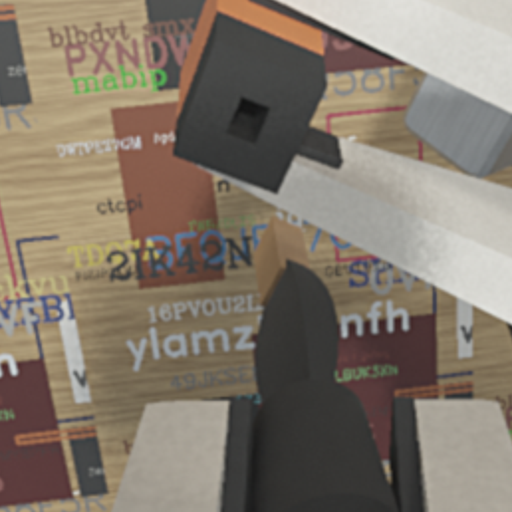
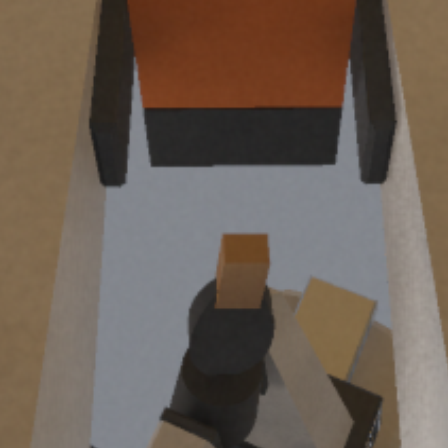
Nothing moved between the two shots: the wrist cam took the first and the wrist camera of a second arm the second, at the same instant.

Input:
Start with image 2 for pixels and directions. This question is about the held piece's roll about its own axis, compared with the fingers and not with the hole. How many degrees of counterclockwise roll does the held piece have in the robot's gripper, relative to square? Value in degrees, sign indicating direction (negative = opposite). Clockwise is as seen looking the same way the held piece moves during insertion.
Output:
-26.9

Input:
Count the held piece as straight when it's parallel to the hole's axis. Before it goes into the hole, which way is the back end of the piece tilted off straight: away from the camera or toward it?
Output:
The back end is tilted 1.6° toward the camera.

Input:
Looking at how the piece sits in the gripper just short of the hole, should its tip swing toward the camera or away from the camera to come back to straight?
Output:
Its tip should swing 1.6° toward the camera.

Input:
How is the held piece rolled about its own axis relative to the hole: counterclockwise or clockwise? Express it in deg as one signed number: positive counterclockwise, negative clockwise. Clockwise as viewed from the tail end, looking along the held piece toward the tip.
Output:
-2.5

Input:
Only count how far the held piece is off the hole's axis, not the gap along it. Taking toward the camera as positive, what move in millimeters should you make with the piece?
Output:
-3 mm

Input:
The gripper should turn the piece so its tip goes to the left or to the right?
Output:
So the tip goes to the left.

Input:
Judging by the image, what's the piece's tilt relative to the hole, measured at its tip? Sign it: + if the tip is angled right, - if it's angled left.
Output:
5.5°

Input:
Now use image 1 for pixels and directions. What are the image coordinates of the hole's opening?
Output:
[248, 122]

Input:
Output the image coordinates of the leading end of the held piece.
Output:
[277, 239]

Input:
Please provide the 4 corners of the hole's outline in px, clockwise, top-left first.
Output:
[241, 98], [270, 109], [254, 145], [226, 134]

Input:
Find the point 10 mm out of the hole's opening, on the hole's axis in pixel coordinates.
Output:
[248, 164]

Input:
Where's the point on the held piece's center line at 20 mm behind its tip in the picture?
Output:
[295, 347]

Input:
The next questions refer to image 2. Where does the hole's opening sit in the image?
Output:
[242, 94]

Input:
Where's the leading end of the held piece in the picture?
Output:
[246, 247]

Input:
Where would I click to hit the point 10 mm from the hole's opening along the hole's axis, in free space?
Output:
[243, 153]

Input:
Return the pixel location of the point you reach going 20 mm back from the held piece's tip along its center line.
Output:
[229, 329]

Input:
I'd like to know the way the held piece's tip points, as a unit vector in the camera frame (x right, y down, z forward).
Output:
[0.09, -0.65, -0.75]

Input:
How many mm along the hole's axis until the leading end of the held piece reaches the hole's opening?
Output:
23 mm

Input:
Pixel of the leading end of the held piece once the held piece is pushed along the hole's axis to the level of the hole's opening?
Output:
[245, 128]

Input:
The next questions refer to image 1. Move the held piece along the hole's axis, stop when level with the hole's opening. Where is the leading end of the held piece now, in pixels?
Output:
[273, 133]

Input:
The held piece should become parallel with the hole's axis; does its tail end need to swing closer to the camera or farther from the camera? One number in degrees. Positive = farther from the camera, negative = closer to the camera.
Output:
4.4

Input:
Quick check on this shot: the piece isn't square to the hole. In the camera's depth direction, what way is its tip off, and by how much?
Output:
Away from the camera, 4.4°
